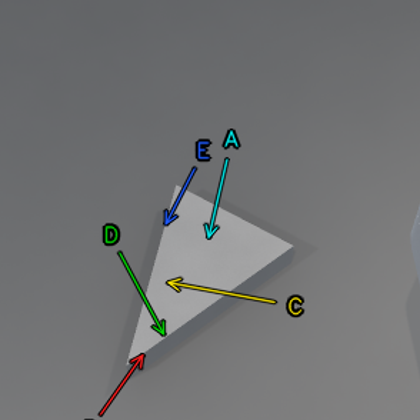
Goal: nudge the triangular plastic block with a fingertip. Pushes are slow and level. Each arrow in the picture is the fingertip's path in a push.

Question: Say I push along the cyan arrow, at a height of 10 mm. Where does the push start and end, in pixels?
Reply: From (227, 159) to (208, 237)

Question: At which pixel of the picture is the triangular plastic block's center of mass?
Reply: (200, 270)

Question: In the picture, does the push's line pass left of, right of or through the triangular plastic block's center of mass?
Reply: Through it

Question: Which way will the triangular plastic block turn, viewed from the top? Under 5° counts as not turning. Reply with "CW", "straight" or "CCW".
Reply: straight
